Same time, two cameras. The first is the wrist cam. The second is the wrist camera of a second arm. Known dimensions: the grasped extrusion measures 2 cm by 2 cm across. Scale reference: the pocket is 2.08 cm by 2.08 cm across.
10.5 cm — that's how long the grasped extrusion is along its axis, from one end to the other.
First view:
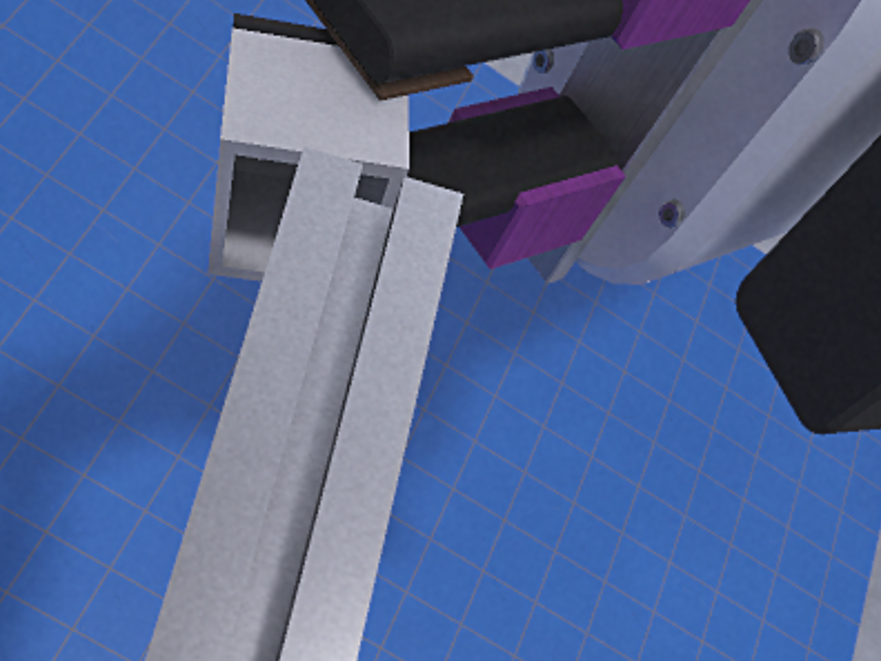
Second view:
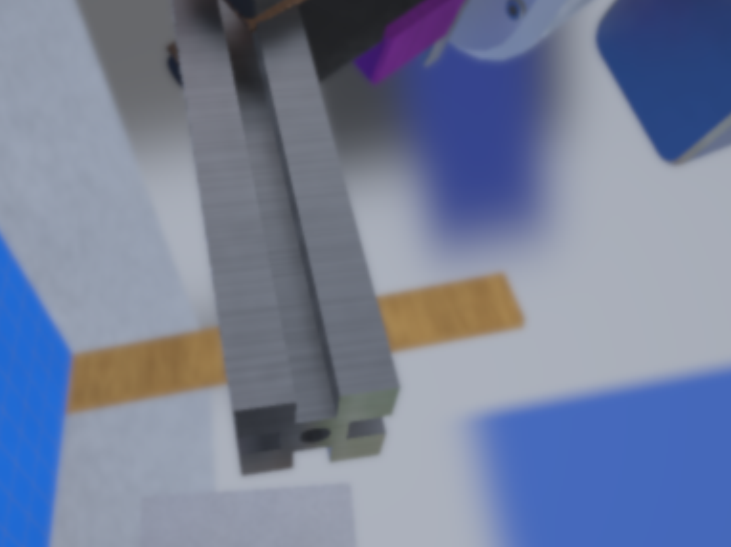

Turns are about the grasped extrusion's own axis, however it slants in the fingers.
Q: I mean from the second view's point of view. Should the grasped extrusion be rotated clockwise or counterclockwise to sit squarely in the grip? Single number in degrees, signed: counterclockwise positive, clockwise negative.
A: -6
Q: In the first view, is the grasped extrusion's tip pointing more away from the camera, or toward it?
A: Away
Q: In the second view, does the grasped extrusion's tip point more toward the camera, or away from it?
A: Toward
